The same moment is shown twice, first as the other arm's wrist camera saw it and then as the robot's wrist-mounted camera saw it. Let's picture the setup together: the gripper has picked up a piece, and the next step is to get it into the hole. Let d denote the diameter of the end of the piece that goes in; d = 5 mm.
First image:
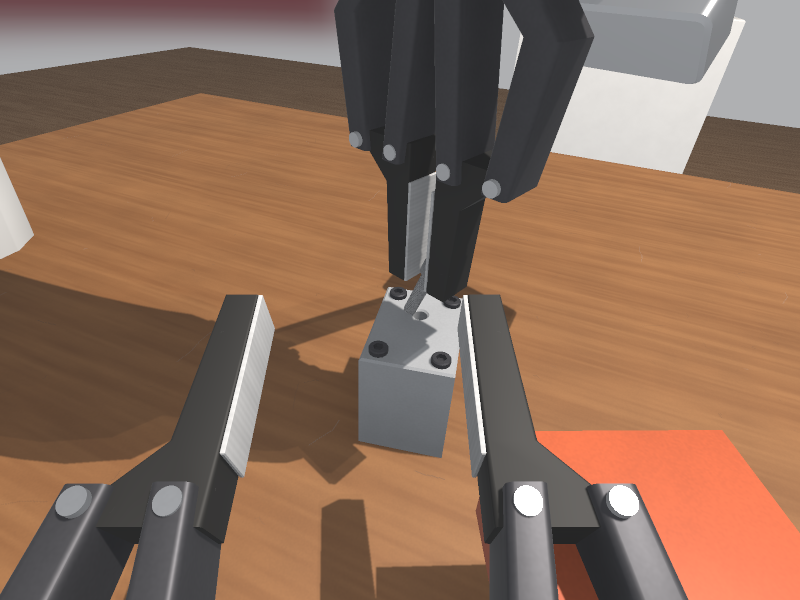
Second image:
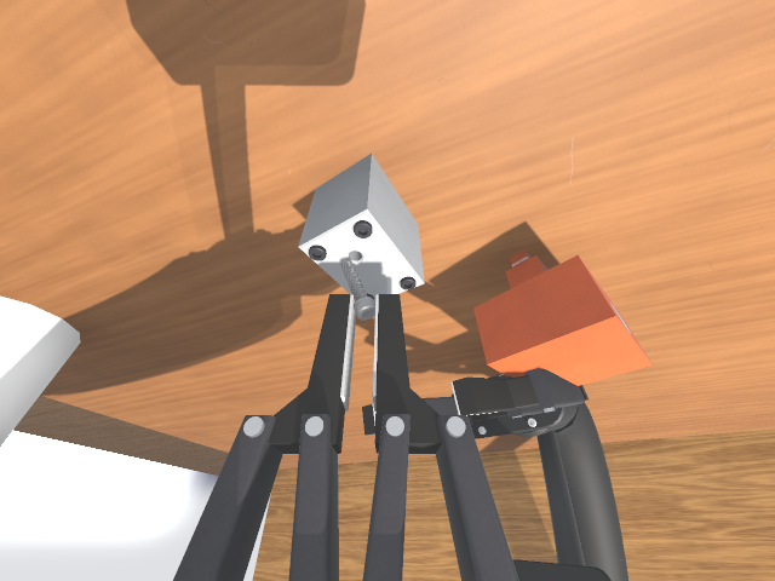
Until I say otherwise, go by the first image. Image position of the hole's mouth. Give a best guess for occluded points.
(420, 314)
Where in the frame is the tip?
(409, 309)
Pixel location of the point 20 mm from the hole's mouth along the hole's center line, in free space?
(424, 270)
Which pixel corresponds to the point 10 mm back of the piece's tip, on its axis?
(418, 294)
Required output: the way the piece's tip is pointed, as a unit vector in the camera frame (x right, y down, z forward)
[-0.31, 0.61, 0.73]
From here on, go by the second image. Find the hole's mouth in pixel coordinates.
(355, 257)
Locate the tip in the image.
(346, 263)
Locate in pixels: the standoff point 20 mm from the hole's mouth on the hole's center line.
(351, 295)
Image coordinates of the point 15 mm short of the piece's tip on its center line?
(357, 289)
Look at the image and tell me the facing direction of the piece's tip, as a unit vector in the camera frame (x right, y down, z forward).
[-0.36, -0.71, 0.61]
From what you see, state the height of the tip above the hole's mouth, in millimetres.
1.4
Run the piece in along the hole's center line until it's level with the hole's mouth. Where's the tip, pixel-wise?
(346, 261)
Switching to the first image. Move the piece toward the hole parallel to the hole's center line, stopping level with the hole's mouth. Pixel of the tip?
(409, 312)
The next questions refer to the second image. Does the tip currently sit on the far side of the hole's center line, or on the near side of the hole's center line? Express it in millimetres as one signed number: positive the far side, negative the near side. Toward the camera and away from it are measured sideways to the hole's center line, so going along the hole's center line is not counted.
2.8
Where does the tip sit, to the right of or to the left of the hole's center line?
left
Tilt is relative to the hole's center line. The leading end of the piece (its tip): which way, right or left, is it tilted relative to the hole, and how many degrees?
Left, 21°
